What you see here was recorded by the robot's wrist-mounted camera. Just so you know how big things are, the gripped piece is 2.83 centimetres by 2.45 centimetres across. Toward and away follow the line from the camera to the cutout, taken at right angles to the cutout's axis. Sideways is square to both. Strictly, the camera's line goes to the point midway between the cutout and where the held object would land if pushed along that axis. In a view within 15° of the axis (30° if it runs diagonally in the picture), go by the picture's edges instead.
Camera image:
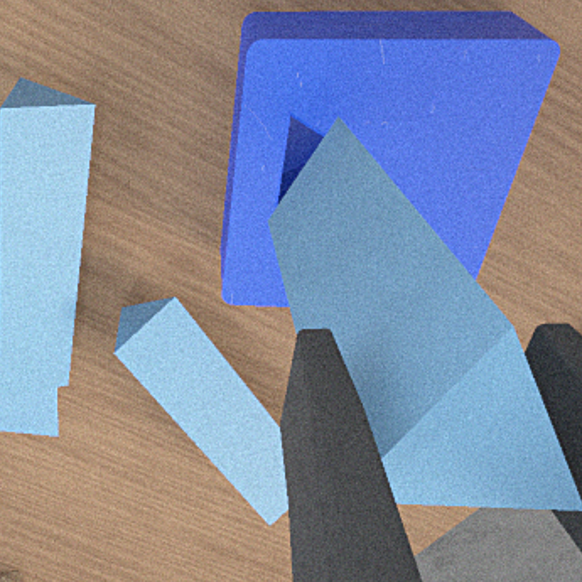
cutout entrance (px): (314, 172)
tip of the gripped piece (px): (329, 187)
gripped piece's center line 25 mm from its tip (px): (348, 221)
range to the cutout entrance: 20.7 cm
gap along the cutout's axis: 22.0 mm
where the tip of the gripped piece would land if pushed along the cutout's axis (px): (318, 152)
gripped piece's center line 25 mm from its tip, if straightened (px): (345, 236)
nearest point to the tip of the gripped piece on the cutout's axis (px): (325, 208)

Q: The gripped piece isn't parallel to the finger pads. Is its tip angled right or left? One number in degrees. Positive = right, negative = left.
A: 7

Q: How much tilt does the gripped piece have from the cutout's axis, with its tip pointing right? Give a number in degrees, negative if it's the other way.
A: -3

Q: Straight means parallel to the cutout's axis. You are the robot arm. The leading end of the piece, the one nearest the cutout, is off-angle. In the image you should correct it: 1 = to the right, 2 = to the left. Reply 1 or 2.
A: 1

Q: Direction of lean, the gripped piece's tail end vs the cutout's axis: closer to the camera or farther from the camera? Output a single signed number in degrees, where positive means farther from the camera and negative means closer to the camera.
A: -7

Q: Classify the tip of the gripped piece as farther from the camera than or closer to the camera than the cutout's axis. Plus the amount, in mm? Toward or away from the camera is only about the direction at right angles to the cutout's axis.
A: 5.0 mm closer

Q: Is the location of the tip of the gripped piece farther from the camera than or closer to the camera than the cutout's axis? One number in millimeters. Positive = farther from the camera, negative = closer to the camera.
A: -5.0

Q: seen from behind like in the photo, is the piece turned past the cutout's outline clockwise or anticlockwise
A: clockwise

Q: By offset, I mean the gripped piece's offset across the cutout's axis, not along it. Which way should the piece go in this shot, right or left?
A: It should go left.

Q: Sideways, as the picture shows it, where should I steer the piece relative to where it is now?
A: Further left
